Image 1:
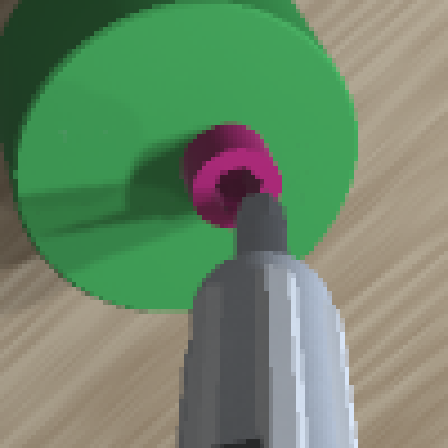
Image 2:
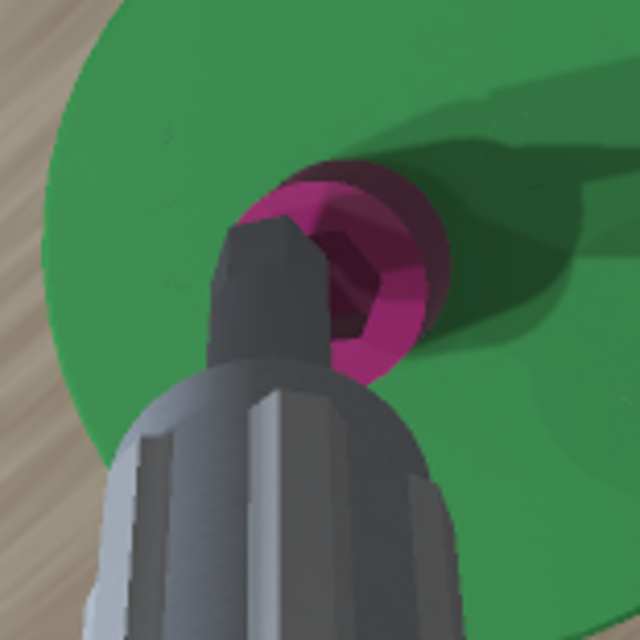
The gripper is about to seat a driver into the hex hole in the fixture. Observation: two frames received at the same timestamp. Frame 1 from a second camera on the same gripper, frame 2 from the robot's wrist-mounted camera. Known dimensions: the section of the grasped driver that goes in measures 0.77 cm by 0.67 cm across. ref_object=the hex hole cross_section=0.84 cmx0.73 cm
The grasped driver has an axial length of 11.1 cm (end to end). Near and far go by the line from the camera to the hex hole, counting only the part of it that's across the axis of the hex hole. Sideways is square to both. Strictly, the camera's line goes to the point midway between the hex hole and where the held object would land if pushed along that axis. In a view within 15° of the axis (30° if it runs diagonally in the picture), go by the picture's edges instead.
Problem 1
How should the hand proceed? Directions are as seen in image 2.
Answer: Tilt the driver's back end 13 deg left and 10 deg up in the image, pivoting on its leading end. Shift the driver 2.6 mm right and 2.2 mm down in the image. Then push it straight in.
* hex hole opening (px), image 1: [237, 189]
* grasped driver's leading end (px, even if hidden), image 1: [260, 212]
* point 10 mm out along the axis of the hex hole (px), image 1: [252, 221]
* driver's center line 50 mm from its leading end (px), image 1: [263, 354]
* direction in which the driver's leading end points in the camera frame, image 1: [0.01, -0.51, 0.86]
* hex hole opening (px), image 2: [321, 288]
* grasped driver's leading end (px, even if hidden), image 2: [269, 265]
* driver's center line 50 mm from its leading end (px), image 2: [269, 598]
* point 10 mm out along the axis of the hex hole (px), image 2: [288, 318]
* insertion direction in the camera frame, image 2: [0.24, -0.34, 0.91]
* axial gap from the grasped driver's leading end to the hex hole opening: 4.1 mm
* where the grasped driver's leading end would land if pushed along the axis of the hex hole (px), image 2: [283, 253]
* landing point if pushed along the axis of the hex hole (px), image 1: [254, 199]
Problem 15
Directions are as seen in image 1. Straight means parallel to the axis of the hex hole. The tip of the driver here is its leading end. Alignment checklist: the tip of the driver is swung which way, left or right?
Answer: right
